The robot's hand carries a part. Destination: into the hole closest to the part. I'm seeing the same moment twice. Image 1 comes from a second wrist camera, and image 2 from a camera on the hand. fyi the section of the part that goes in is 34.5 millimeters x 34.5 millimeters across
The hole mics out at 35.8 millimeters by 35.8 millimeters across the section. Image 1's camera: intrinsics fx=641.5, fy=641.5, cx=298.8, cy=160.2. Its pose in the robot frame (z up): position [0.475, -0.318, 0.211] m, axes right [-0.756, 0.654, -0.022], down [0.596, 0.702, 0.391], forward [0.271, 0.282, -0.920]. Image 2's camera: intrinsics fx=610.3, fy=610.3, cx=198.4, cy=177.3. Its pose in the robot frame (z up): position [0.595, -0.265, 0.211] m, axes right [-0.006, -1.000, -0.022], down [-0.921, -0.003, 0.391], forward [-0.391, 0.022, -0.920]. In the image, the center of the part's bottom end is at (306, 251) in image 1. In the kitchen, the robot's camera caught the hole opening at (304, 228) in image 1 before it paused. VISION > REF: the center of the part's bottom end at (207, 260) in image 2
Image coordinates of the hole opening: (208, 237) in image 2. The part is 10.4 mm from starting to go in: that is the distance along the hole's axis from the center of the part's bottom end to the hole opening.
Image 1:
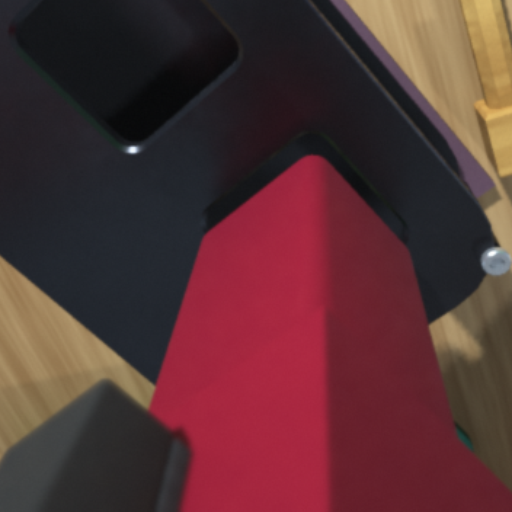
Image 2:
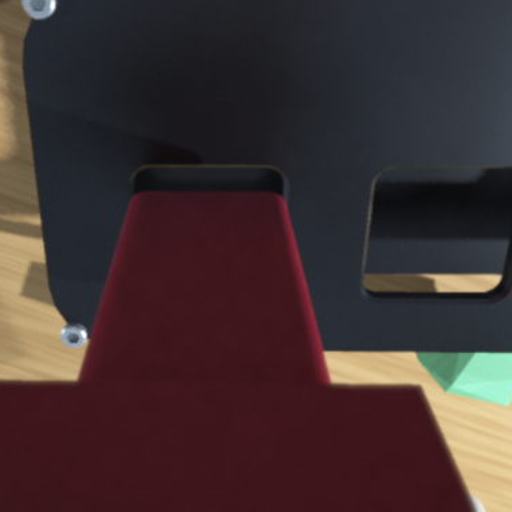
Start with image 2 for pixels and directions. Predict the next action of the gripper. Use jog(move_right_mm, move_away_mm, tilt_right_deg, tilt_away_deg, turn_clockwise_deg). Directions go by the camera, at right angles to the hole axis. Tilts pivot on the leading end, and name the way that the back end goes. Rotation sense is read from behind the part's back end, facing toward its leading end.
jog(0.1, -0.4, 0, 0, 0)
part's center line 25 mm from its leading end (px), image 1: (304, 323)
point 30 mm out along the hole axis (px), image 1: (302, 306)
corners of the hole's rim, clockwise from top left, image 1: (196, 220), (313, 126), (413, 236), (297, 318)
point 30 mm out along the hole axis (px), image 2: (207, 309)
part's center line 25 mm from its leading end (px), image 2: (206, 328)
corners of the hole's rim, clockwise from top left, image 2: (131, 168), (285, 169), (278, 299), (138, 298)
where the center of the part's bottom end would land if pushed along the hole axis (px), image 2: (207, 238)
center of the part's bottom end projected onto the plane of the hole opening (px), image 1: (306, 228)
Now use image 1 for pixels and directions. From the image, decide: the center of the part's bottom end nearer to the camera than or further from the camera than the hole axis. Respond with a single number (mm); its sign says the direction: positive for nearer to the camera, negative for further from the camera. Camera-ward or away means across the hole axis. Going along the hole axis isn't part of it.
0.2
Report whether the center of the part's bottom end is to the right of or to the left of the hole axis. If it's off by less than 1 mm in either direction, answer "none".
none
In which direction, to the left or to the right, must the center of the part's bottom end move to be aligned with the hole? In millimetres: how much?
0.4 mm left
